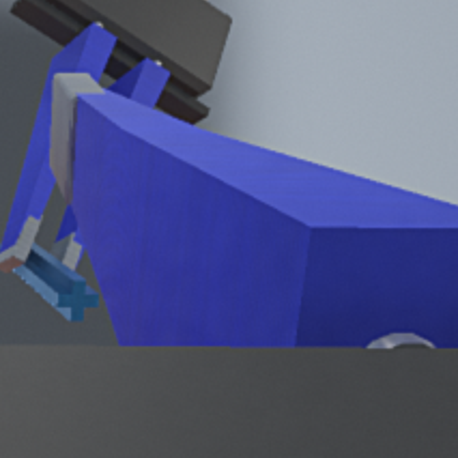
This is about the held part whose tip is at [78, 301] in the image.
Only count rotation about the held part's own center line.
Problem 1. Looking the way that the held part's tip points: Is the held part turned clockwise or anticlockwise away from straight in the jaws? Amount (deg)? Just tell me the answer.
clockwise, 29 degrees
